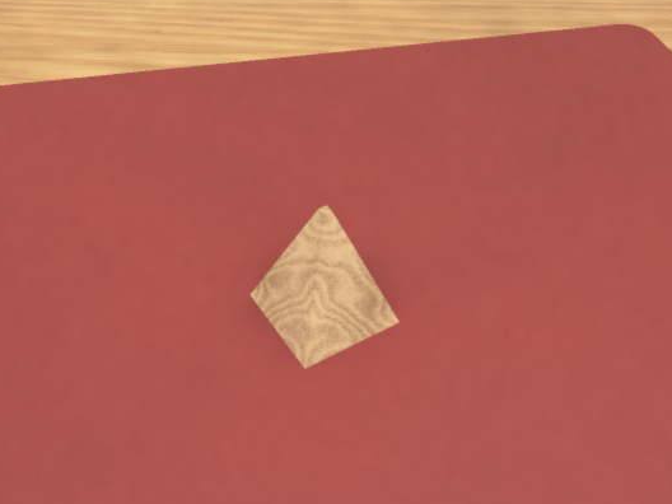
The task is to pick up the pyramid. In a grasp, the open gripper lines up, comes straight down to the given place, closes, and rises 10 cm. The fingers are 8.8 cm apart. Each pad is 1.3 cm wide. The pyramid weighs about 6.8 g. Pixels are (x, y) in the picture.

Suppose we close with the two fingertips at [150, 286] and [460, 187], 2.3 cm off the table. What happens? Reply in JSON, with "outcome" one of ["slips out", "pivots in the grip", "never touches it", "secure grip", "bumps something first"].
{"outcome": "secure grip"}
